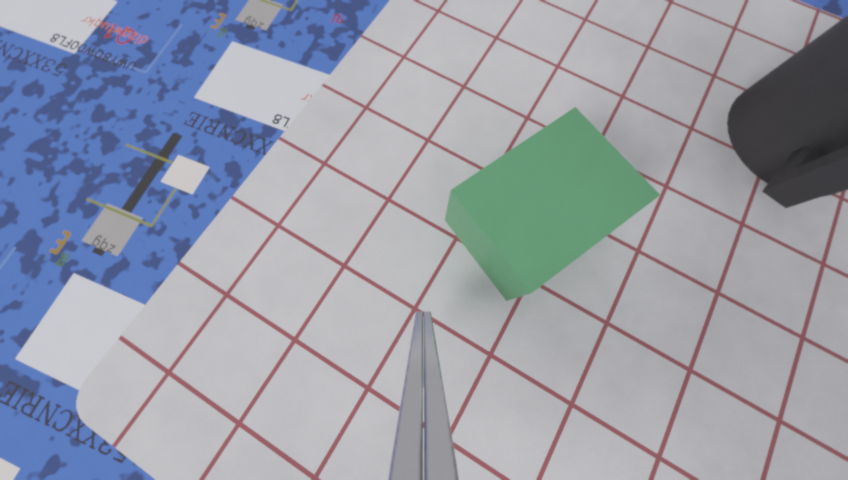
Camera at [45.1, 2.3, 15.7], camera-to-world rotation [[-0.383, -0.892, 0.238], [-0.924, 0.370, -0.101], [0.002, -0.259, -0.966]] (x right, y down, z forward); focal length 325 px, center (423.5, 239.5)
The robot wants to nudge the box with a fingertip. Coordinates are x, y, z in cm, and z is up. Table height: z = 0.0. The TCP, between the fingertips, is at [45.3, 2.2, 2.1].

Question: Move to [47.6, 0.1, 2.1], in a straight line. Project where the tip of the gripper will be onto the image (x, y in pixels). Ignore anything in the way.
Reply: [447, 250]

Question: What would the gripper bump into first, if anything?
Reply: Nothing
